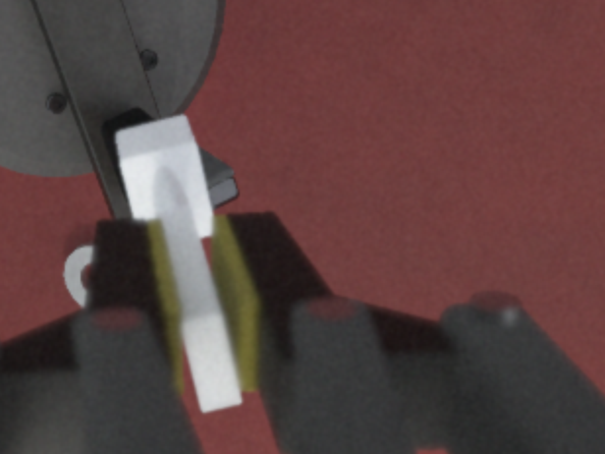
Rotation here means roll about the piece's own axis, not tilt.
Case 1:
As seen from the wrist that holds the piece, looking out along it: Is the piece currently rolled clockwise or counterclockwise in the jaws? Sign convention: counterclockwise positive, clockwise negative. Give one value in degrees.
12.0

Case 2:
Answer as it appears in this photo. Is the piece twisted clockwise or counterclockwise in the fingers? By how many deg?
12.0° counterclockwise

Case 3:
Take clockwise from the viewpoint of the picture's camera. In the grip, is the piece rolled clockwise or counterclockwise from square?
Counterclockwise

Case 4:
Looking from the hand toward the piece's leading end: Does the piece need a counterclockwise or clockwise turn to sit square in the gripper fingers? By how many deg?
12.0° clockwise

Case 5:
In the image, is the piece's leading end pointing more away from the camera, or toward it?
Away
